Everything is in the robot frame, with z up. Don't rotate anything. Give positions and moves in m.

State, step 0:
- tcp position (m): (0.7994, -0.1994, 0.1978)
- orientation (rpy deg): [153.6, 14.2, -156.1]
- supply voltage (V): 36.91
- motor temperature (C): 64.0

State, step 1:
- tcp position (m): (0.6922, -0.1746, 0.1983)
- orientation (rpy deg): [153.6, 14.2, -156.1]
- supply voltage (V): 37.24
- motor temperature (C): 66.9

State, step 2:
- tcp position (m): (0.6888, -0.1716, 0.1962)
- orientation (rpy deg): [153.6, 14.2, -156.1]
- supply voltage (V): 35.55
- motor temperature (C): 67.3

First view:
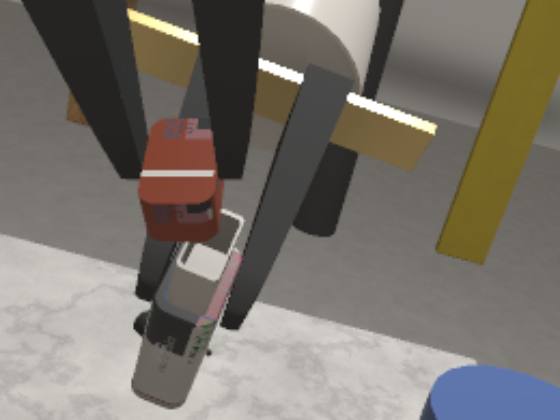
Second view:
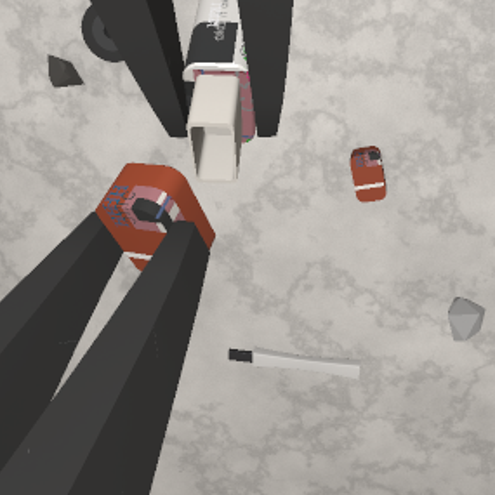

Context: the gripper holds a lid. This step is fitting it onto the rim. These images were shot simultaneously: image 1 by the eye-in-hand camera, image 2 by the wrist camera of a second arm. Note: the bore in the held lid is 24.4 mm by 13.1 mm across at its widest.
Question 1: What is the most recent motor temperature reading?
67.3 C
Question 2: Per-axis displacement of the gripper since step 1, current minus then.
(-0.0034, 0.0030, -0.0021)
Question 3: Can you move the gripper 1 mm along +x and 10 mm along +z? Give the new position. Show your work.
Now at (0.6888, -0.1716, 0.1962)
Move by (0.0010, 0.0000, 0.0100)
x: 0.6888 + 0.0010 = 0.6898
y: -0.1716 + 0.0000 = -0.1716
z: 0.1962 + 0.0100 = 0.2062
Answer: (0.6898, -0.1716, 0.2062)
